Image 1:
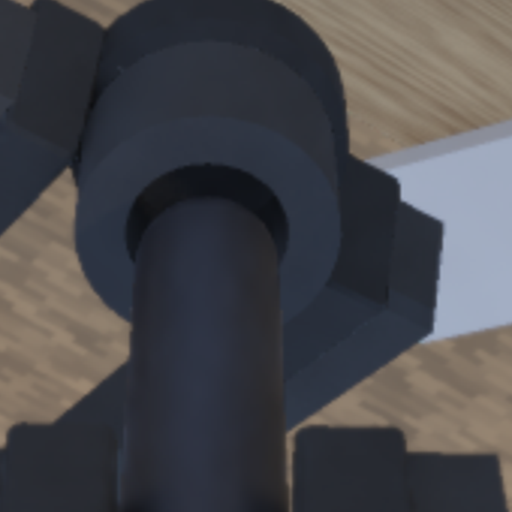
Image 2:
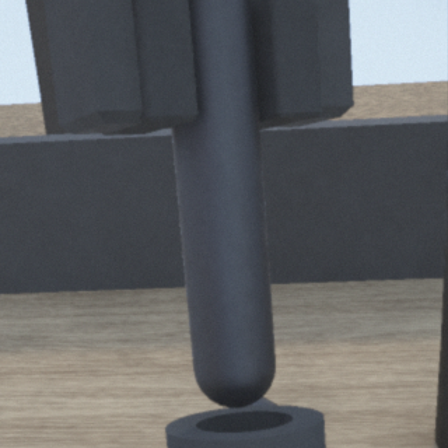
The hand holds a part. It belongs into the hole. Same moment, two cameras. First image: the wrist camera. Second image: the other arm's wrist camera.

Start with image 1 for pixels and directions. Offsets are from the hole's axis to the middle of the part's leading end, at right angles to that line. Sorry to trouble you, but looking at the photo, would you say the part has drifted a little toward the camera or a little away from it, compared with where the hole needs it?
toward

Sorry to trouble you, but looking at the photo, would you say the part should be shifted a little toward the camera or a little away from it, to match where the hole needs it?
away
